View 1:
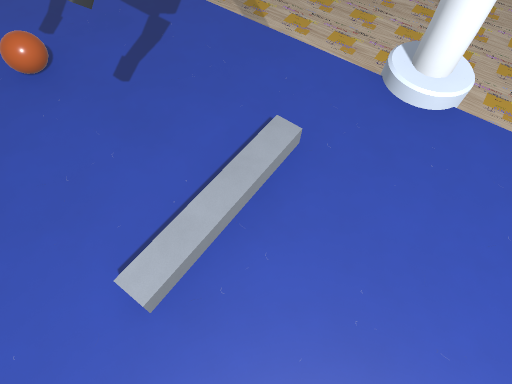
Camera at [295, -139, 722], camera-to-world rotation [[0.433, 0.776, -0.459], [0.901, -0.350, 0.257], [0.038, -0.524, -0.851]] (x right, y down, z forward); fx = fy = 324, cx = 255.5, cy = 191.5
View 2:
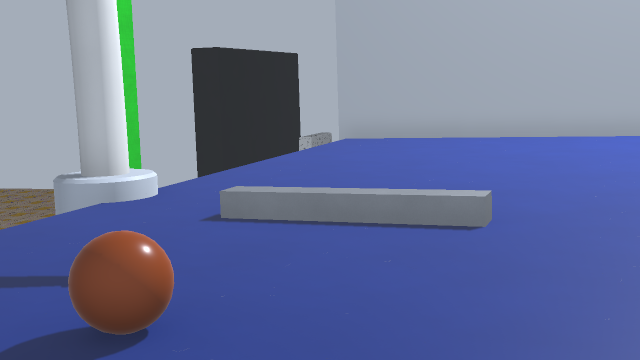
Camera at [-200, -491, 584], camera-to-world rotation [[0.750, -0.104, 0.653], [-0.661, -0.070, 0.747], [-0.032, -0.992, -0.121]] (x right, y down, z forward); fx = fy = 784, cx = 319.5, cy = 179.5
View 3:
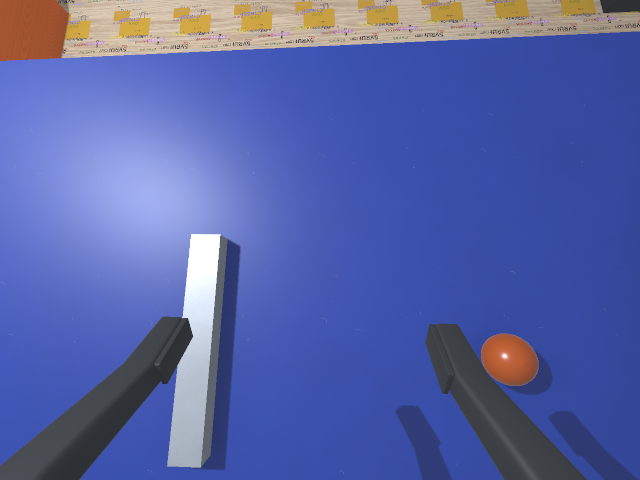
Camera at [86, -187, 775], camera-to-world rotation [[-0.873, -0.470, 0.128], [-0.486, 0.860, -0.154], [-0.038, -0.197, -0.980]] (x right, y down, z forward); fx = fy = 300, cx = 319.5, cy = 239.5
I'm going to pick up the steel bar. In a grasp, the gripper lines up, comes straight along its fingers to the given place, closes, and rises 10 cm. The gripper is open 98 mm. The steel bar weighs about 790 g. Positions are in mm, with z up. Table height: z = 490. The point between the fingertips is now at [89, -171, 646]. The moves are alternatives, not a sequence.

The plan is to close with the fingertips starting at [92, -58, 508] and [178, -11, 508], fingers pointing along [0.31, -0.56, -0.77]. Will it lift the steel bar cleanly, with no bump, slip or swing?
No

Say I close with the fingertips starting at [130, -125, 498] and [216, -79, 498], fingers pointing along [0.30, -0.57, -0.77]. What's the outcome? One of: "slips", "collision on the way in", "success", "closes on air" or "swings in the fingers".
success

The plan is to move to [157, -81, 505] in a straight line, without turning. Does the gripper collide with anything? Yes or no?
No

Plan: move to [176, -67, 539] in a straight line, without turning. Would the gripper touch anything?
No.
